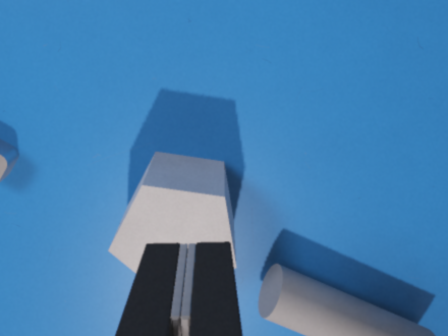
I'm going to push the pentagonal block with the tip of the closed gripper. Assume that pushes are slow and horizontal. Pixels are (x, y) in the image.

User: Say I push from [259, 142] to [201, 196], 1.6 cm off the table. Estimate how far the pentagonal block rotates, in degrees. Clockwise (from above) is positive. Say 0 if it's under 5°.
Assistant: 0
